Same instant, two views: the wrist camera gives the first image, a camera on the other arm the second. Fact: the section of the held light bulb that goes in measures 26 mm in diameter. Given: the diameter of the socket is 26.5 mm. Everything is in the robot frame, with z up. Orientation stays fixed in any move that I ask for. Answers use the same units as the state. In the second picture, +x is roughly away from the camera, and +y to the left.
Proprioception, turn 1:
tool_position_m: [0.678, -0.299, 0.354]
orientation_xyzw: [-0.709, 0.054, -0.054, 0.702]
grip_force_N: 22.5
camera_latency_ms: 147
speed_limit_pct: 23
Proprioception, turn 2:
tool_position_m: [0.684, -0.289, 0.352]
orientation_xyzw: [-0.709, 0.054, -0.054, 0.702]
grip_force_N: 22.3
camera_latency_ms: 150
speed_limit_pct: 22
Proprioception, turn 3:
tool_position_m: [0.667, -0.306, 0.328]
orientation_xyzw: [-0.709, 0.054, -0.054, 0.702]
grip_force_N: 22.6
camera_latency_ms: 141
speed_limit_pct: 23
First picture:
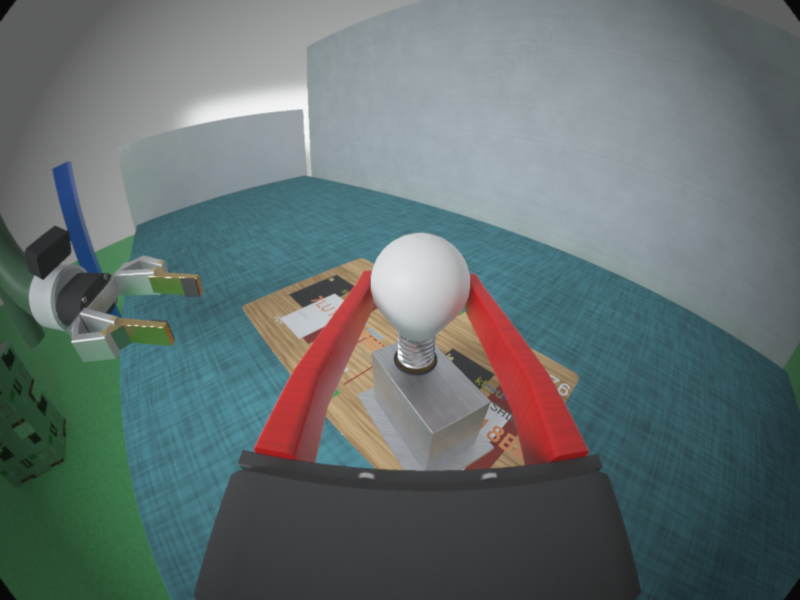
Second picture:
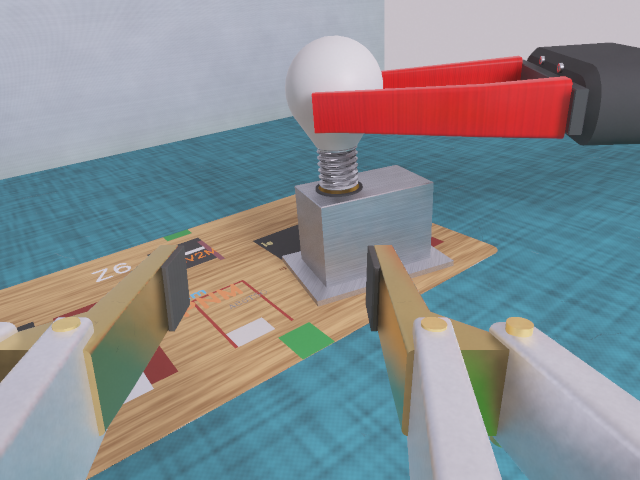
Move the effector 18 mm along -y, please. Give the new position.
[0.667, -0.324, 0.328]
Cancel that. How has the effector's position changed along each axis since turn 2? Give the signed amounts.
[-0.017, -0.017, -0.024]
